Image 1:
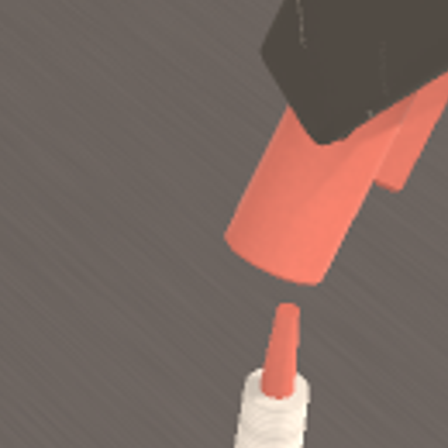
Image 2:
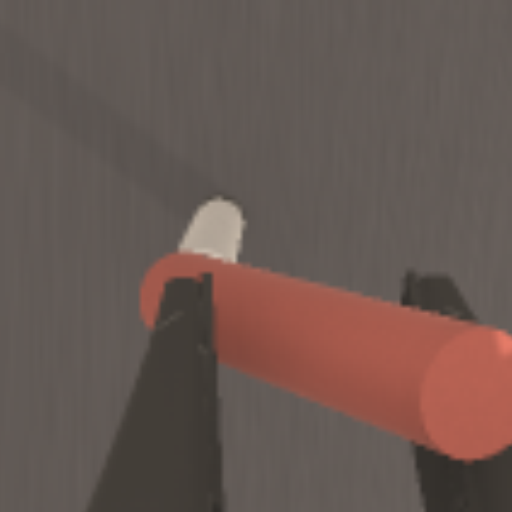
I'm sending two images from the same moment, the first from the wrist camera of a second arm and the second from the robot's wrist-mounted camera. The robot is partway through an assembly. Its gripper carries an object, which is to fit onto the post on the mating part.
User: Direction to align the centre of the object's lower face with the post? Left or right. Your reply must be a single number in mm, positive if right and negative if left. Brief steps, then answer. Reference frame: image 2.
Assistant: Leading end at [181, 297], post at [187, 314]
Gap along the axis ≈ 4.1 mm
Pushed straight on, it lands at [184, 290]
Its miss has a component of 3.5 px left
Scale that way ≈ 10.02 px/mm
Offset = 3.5 / 10.02 = 0.3 mm
So: 0.3
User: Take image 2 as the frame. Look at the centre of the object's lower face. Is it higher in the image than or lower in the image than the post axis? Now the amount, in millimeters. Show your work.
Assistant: Leading end at [181, 297], post at [187, 314]
Gap along the axis ≈ 4.1 mm
Pushed straight on, it lands at [184, 290]
Its miss has a component of 23.2 px toward the top of the picture
Scale that way ≈ 9.82 px/mm
Offset = 23.2 / 9.82 = 2.4 mm
So: 2.4 mm higher
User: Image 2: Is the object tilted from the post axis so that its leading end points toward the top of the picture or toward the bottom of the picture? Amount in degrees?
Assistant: 1 degree down
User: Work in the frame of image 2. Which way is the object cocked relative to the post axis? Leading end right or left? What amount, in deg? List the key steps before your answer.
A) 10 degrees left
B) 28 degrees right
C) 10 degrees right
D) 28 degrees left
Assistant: Leading end at [181, 297]
30 mm back along its center line: [339, 349]
If it were straight, that would be at [156, 361]
The difference has a component of 182.2 px right
At about 13.01 px/mm, that's 182.2 / 13.01 = 14.0 mm
Its rear end leans asin(14.0 / 30) = 28° that way, so its leading end points left
So: D
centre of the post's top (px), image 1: [288, 309]
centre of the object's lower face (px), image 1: [271, 259]
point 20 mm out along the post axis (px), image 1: [316, 116]
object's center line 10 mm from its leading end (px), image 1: [324, 155]
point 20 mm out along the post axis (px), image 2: [173, 354]
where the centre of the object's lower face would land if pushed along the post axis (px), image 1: [266, 296]
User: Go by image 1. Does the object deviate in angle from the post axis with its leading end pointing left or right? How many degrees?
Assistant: 18 degrees left
